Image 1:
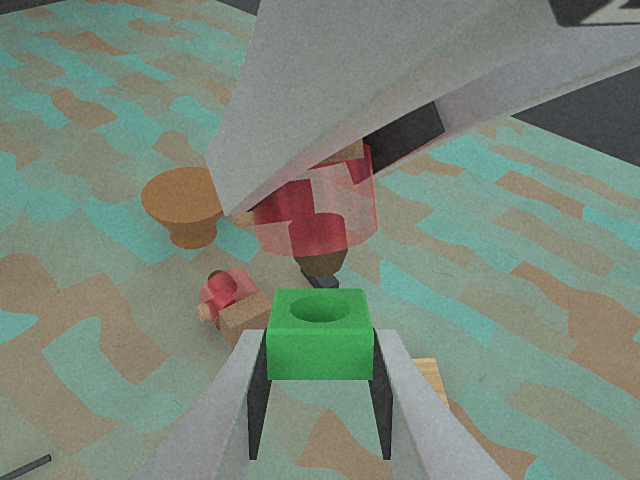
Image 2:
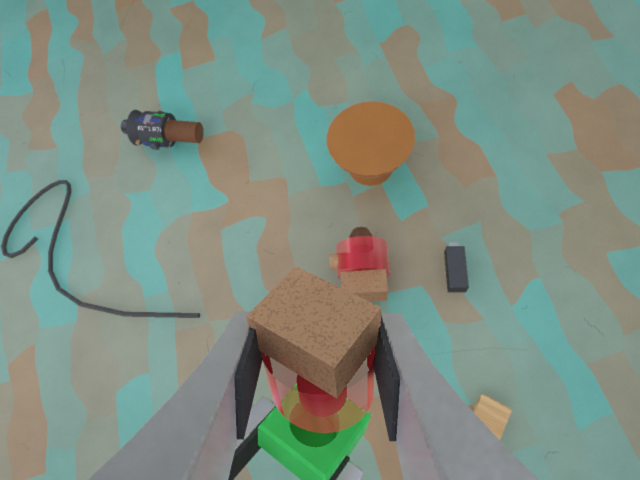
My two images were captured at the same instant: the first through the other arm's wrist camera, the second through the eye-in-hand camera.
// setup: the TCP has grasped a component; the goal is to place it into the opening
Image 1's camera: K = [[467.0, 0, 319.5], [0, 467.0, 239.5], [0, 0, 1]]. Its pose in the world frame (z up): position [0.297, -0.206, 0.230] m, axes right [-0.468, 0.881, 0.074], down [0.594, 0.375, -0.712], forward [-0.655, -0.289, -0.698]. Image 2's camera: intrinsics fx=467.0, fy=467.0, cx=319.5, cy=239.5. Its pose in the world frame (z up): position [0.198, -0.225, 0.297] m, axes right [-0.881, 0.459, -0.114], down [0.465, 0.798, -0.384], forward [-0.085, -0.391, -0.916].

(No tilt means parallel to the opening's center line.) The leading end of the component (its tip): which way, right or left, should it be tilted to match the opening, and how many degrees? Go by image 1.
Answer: Left, 8°

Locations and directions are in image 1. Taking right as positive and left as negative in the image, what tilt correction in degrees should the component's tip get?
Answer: -8°

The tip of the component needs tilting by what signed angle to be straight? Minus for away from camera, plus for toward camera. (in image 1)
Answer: +5°

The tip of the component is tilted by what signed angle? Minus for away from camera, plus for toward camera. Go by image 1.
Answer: -5°

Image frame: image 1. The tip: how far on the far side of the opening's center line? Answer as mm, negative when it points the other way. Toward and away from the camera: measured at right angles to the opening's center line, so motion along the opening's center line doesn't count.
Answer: 2.5

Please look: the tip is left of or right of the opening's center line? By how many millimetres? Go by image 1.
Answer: 0.9 mm right

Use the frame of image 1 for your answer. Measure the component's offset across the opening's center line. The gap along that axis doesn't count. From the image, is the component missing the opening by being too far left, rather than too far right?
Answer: No
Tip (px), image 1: (323, 268)
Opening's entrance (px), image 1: (320, 308)
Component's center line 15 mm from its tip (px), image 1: (315, 222)
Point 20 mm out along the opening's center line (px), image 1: (320, 246)
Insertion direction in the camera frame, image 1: [0.00, 0.95, 0.31]
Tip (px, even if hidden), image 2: (324, 401)
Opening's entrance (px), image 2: (314, 421)
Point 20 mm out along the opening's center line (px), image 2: (320, 394)
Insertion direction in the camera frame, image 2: [-0.10, 0.73, 0.68]
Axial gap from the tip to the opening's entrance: 12.2 mm
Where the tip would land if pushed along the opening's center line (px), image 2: (320, 417)
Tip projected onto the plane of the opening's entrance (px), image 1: (322, 304)
